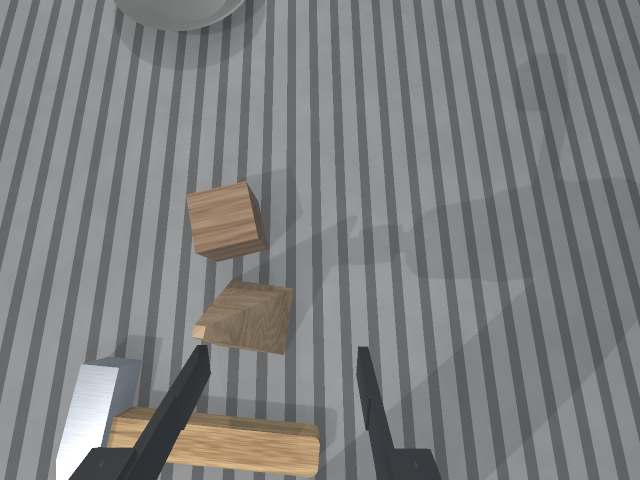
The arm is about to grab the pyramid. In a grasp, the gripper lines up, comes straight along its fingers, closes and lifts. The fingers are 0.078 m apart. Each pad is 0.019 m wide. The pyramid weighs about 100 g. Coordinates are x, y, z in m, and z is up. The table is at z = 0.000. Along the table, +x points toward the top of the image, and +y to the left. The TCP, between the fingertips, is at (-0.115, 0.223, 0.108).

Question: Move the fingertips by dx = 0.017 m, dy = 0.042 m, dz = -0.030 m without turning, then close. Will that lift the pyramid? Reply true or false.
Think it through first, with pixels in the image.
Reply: Open fingertips: (163, 322) and (284, 323)
Their height above the table: 0.079 m
Way in: clear.
The fingers overlap it by 0.031 m from their tips.
Width at the pads: 0.028 m
Once gripped, the pads press on it about 15° from head-on.
Weight: about 100 g
Center of mass: (247, 318)
The pads can hold that.
Answer: true
